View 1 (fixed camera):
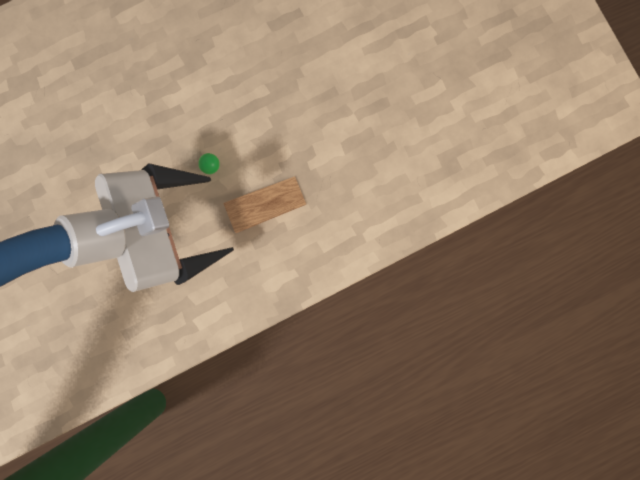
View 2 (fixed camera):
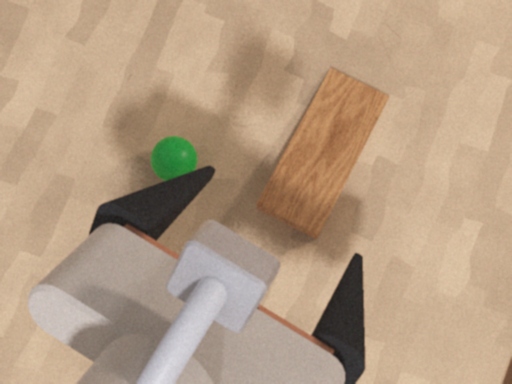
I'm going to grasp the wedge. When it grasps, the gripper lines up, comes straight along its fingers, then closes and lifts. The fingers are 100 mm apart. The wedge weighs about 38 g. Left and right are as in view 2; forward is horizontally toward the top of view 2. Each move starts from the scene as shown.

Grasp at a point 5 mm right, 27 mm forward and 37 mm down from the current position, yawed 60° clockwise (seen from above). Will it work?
No

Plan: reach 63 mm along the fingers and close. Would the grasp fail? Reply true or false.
false

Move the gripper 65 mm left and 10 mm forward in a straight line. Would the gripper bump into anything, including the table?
No

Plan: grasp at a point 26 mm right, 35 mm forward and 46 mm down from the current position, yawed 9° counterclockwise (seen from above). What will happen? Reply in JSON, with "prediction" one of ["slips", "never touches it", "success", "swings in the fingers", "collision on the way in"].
{"prediction": "success"}

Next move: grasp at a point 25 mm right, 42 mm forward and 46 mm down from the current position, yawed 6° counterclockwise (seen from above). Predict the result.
It's held firmly, and lifts cleanly.

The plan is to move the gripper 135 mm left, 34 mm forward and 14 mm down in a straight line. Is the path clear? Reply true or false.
true

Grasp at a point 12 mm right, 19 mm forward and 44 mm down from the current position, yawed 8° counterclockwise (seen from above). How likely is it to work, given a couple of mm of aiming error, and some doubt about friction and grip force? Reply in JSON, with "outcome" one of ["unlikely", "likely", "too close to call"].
{"outcome": "likely"}

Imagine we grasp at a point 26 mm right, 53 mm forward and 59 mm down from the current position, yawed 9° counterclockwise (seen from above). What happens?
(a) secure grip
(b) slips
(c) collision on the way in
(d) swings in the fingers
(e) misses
c

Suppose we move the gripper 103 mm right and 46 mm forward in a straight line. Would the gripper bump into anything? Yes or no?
No

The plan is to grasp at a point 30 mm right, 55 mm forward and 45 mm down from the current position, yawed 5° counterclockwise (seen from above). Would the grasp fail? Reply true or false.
false

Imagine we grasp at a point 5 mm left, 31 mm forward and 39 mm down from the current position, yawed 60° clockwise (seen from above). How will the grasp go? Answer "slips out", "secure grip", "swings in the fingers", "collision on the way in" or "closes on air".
slips out

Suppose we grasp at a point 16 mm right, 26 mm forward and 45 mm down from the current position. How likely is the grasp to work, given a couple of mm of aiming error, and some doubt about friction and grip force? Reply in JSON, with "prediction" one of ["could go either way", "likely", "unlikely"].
{"prediction": "likely"}
